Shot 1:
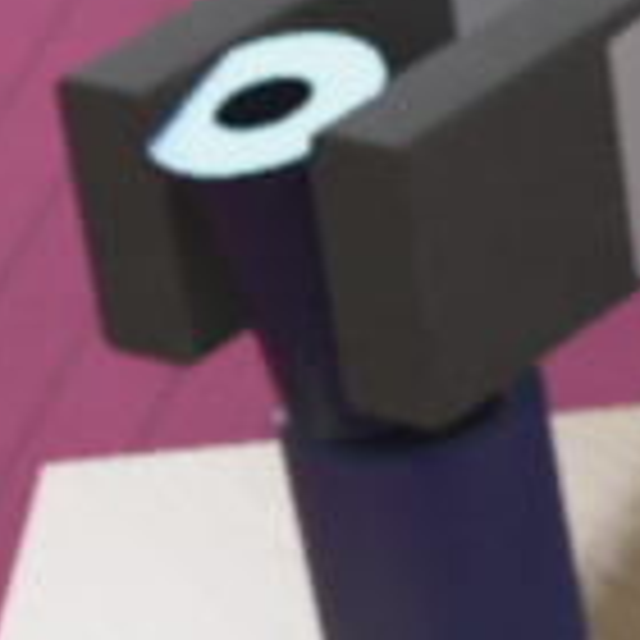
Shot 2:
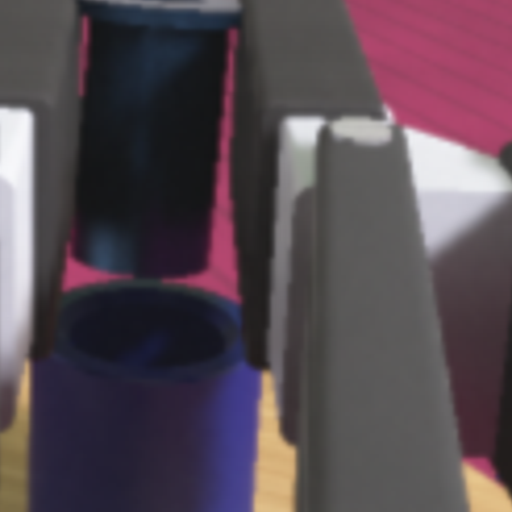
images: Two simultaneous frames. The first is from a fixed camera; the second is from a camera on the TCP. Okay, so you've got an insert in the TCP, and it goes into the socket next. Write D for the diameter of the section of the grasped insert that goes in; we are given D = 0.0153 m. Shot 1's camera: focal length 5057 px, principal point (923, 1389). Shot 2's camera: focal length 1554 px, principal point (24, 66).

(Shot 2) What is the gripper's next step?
Swing the insert's rear end 2 degrees left and 8 degrees towards the camera, pivoting on its tip. Shift the insert 1.1 mm right and 6.7 mm towards the camera. Then slide it straight in.
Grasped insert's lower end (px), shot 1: (363, 388)
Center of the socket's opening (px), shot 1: (408, 398)
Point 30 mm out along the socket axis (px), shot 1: (347, 85)
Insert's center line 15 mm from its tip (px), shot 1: (312, 242)
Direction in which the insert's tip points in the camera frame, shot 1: [0.22, 0.70, 0.68]
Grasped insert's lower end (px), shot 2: (139, 258)
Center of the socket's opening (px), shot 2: (147, 325)
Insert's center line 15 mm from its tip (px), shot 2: (151, 123)
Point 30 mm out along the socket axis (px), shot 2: (159, 51)
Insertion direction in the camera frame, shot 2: [-0.02, 0.96, 0.28]
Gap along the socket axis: 4.6 mm
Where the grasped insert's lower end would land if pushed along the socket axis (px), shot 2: (138, 297)
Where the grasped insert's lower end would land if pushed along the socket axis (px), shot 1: (372, 435)

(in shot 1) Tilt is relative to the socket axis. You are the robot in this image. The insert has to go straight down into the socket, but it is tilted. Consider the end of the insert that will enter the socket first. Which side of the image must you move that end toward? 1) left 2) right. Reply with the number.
1
